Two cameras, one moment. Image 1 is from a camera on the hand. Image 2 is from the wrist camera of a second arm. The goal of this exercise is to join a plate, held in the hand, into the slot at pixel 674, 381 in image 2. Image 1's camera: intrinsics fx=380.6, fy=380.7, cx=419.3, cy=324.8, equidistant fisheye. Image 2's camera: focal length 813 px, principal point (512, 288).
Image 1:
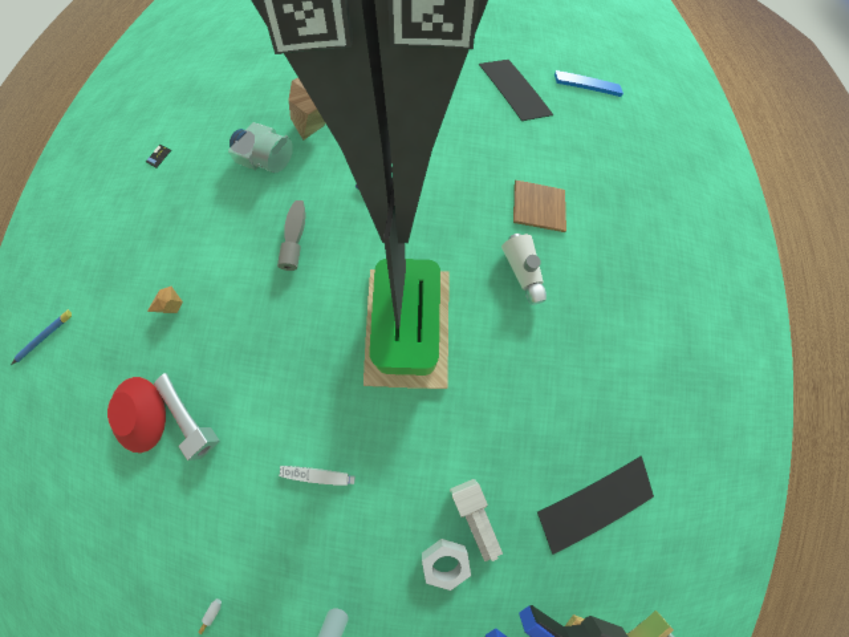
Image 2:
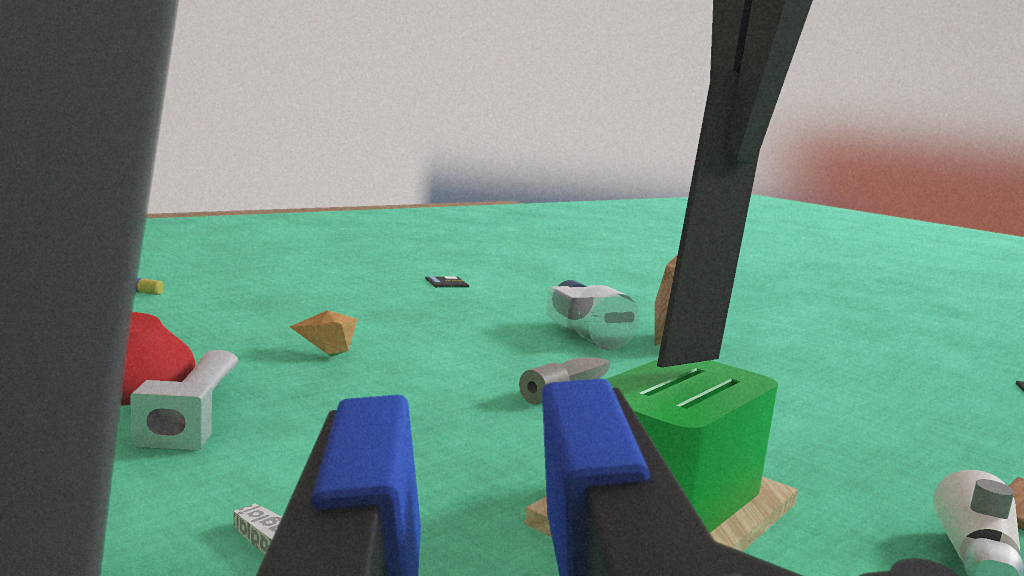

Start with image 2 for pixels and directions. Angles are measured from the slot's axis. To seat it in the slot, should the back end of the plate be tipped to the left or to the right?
left
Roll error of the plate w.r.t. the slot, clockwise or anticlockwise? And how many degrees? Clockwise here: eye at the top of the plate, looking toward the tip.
3° clockwise
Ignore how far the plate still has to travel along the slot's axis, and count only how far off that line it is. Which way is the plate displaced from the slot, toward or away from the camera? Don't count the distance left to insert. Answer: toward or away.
away
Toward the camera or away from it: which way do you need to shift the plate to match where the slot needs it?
Toward
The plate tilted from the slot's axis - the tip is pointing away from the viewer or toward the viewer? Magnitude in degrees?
6° toward
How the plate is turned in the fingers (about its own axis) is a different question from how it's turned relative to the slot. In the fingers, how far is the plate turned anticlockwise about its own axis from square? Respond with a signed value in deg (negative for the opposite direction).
-2
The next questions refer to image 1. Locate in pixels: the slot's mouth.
(398, 309)
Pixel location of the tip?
(401, 298)
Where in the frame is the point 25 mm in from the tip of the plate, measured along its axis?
(399, 280)
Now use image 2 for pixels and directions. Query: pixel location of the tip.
(689, 362)
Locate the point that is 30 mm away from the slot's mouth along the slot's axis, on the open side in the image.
(685, 298)
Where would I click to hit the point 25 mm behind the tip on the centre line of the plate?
(702, 292)
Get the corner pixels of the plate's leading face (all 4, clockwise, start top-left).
(656, 366), (713, 357), (718, 359), (661, 367)
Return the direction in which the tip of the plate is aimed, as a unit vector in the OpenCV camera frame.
[-0.15, 0.98, 0.14]
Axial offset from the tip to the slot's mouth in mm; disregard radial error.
6.3 mm
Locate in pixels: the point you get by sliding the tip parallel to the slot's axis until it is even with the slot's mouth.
(686, 379)
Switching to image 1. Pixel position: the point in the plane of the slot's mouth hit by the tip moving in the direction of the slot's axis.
(401, 301)
